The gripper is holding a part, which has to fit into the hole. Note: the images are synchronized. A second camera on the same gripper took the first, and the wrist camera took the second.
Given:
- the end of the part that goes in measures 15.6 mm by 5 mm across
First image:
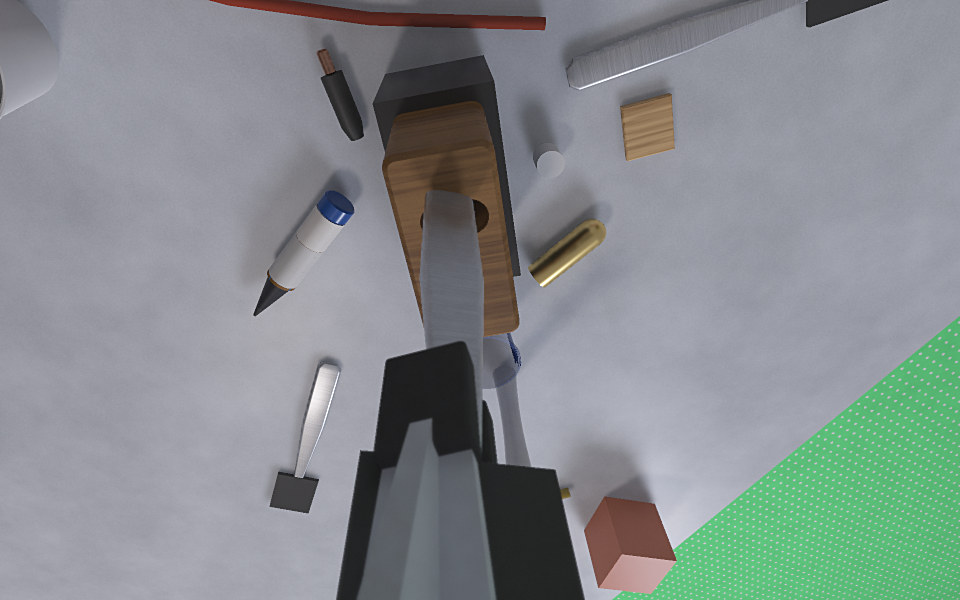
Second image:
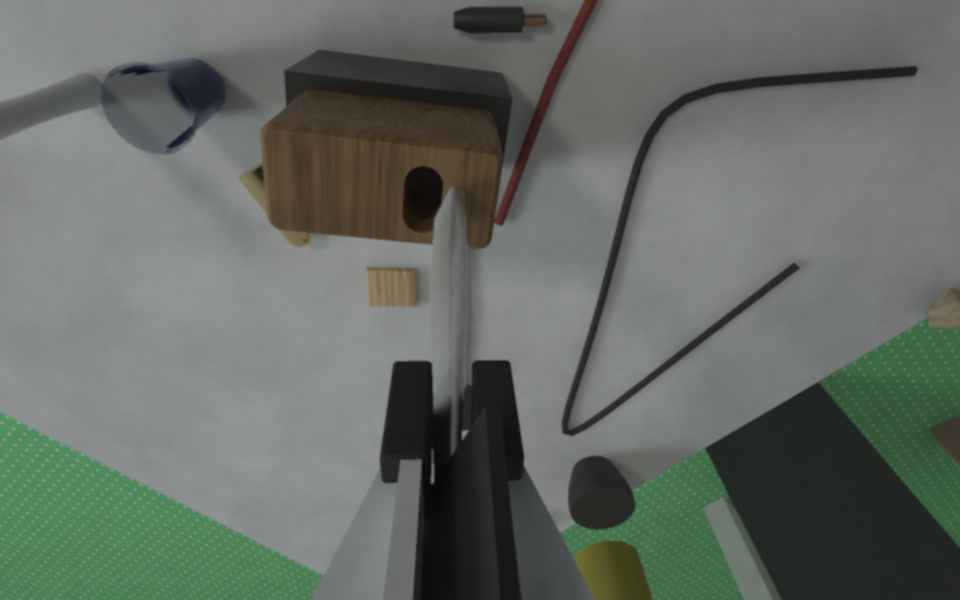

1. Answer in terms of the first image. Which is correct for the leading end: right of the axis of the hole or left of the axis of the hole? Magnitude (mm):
1.5 mm left
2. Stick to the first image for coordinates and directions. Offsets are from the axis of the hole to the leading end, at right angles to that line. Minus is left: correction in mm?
1.5 mm
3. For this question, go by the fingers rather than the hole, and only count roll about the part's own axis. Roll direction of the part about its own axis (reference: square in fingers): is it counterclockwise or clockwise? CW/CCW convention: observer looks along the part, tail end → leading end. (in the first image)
Clockwise
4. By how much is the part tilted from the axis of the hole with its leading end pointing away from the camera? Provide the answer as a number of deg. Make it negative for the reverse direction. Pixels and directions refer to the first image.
1
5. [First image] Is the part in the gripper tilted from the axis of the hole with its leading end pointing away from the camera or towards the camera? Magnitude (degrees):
1 degree away
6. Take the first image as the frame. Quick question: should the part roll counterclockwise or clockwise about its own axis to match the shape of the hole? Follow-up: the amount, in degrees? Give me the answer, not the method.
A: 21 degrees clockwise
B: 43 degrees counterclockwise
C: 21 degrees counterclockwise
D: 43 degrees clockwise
C
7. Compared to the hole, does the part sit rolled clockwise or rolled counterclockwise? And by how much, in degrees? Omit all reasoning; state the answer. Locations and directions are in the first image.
21 degrees clockwise
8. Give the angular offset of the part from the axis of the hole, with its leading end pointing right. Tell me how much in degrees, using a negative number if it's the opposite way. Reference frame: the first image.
0
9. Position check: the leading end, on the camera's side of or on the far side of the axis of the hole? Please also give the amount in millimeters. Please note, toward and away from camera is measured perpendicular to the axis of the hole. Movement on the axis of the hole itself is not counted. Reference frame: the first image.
8.6 mm to the camera's side
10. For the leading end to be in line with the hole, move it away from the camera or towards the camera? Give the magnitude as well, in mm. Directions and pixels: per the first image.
8.6 mm away
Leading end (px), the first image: (448, 195)
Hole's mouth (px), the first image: (454, 219)
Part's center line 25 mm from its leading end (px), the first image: (450, 227)
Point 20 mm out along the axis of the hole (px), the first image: (456, 247)
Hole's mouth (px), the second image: (422, 200)
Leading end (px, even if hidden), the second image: (449, 202)
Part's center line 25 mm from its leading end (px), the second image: (448, 234)
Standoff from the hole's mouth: 0.2 mm
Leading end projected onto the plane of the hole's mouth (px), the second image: (449, 202)
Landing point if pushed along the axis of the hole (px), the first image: (448, 195)
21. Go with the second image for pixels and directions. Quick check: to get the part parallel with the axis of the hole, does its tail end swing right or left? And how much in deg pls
1 degree left
